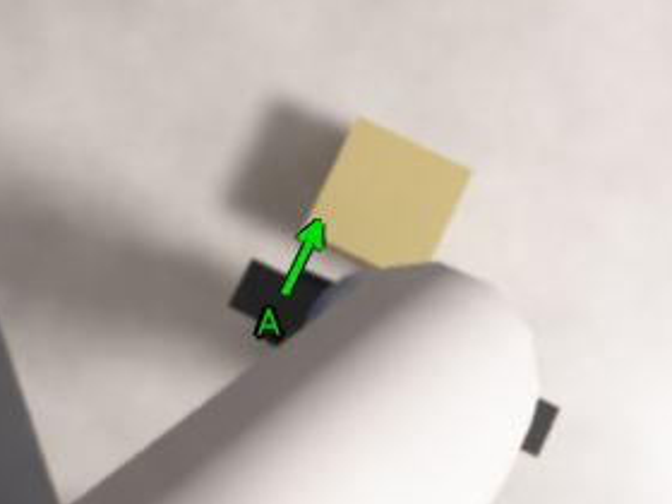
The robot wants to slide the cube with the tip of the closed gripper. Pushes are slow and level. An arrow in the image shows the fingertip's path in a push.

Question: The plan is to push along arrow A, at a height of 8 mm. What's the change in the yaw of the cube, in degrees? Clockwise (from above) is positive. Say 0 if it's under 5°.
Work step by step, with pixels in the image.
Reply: The push goes from [285, 292] to [318, 224].
In the image, it goes mostly up.
The center of mass is at [384, 206].
The push's line passes left of the center of mass.
Pushing up, left of the center of mass, turns it clockwise.
Answer: 10
